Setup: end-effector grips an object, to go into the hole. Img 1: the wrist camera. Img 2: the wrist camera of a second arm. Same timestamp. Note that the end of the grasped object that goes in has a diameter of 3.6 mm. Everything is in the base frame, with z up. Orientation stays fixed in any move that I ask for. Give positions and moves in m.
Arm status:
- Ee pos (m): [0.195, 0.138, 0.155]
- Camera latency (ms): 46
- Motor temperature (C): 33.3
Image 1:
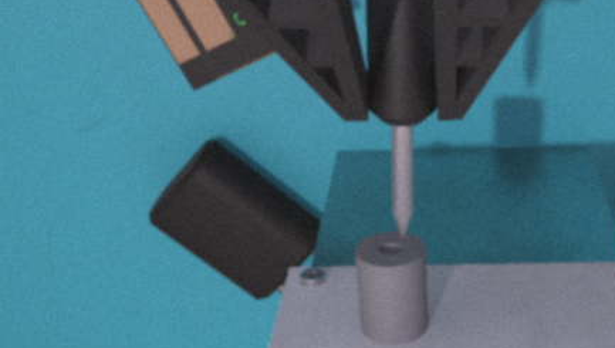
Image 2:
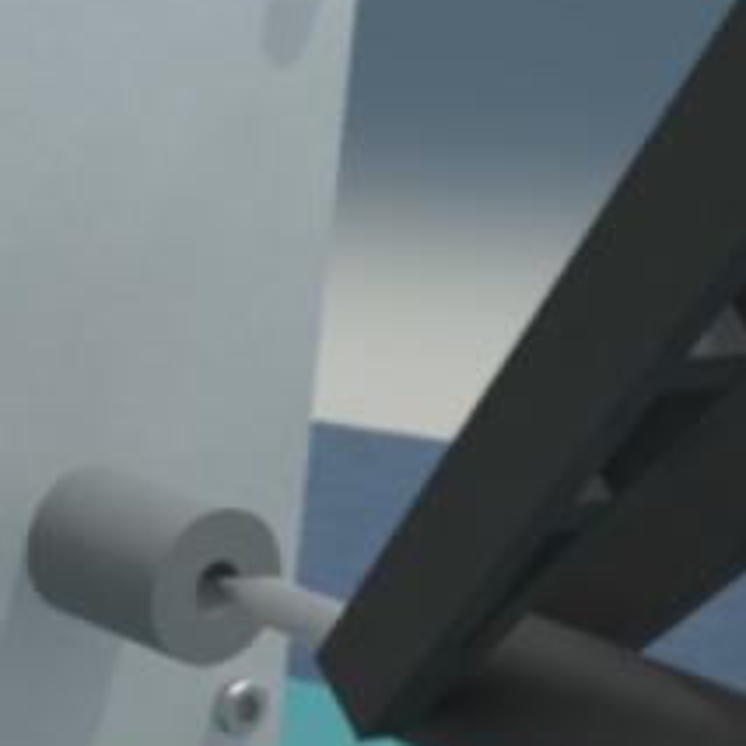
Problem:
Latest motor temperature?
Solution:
33.3 C
